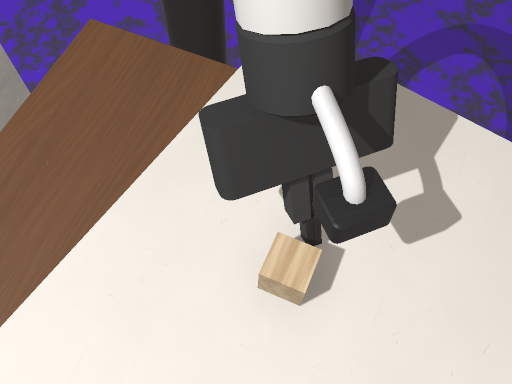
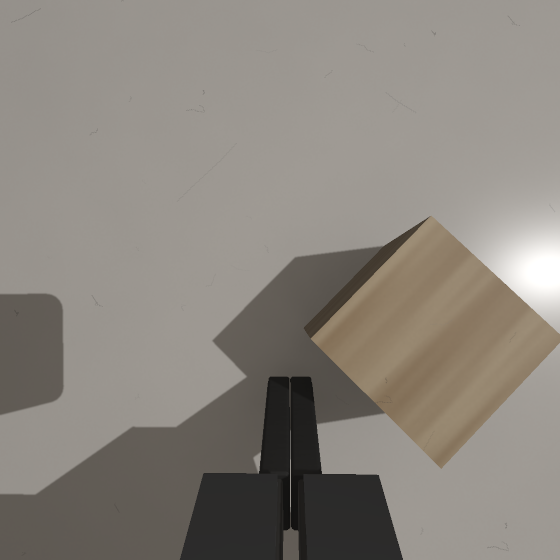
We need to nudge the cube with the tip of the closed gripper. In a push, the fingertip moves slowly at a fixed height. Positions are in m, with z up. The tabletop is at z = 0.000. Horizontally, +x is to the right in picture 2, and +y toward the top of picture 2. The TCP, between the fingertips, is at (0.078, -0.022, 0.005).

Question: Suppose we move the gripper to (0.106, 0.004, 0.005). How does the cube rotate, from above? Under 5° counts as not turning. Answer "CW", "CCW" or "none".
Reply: CW
